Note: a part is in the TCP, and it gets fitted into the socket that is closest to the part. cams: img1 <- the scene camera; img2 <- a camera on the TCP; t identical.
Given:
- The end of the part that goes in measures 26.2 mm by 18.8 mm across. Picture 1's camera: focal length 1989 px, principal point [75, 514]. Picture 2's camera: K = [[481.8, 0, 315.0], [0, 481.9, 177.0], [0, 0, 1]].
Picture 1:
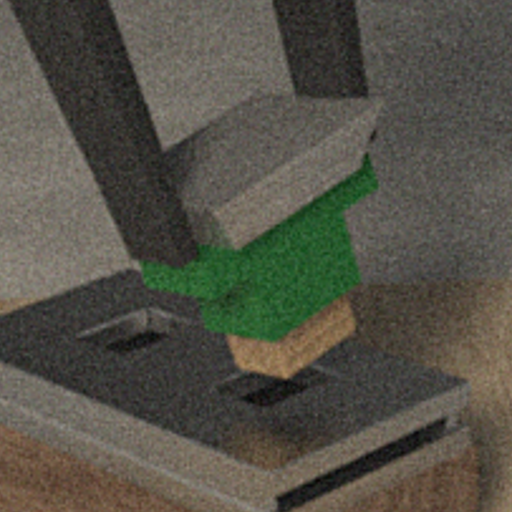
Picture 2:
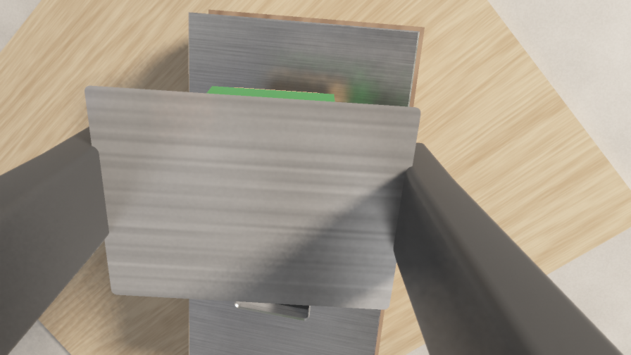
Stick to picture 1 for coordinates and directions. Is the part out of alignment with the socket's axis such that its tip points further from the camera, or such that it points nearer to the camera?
further

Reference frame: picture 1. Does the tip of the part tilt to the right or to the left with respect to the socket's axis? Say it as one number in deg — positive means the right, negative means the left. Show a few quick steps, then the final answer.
Tip at [296, 349]
50 mm back along its center line: [243, 168]
If it were straight, that would be at [291, 156]
The difference has a component of 48.3 px to the left
At about 4.19 px/mm, that's 48.3 / 4.19 = 11.5 mm
Its back end leans asin(11.5 / 50) = 13° that way, so its tip points to the right
Answer: 13

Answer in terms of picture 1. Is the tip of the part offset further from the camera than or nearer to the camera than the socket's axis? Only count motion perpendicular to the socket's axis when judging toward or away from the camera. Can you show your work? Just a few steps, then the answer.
Picture 1: tip at [296, 349], socket at [274, 381]
Picture 2: tip at [275, 120], socket at [281, 142]
Let g be the gap along the axis, d the offset away from picture 1's camera, and s the offset to the right in picture 1
s ≈ 6.0 mm
In picture 1 it looks 7.7 mm out along the axis: 0.92 g + 0.4 d = 7.7
In picture 2 it looks -2.9 mm out along the axis: 0.34 g + 0.94 d + 0.02 s = -2.9
Solving: g = 11.6 mm, d = -7.4 mm
Answer: nearer

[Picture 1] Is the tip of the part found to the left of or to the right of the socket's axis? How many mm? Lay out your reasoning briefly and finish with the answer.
Tip at [296, 349], socket at [274, 381]
Gap along the axis ≈ 11.7 mm
Pushed straight in, it lands at [298, 391]
Its miss has a component of 23.7 px to the right
Scale that way ≈ 3.93 px/mm
Offset = 23.7 / 3.93 = 6.0 mm
Answer: right, 6.0 mm
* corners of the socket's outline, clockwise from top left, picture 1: [208, 387], [284, 355], [339, 374], [263, 408]
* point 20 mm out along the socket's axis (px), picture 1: [271, 308]
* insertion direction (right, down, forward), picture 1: [0.08, 0.89, 0.45]
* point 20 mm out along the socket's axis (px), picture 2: [262, 157]
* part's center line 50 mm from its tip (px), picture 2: [255, 197]
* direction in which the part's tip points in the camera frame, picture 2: [0.00, -0.42, 0.91]
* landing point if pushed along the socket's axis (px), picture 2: [285, 113]

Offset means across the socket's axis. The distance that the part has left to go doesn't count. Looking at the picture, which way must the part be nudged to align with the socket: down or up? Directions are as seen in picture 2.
Down

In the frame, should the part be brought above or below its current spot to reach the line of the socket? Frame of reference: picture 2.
Below
